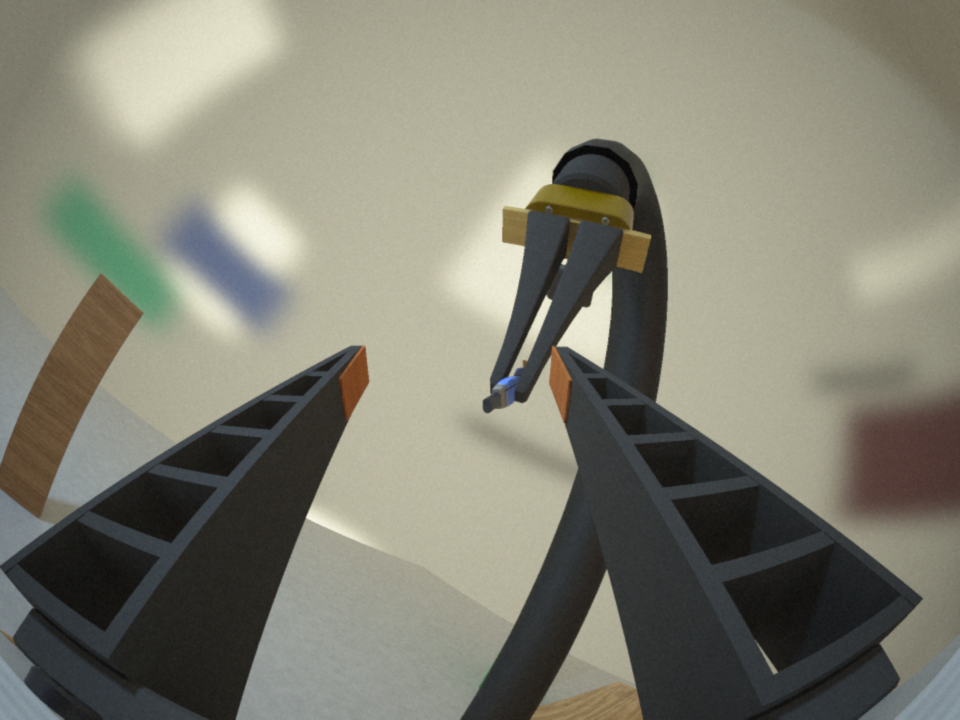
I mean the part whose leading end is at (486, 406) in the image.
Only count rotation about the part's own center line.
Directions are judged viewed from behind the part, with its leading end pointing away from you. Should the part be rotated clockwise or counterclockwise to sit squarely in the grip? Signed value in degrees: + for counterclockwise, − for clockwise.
18
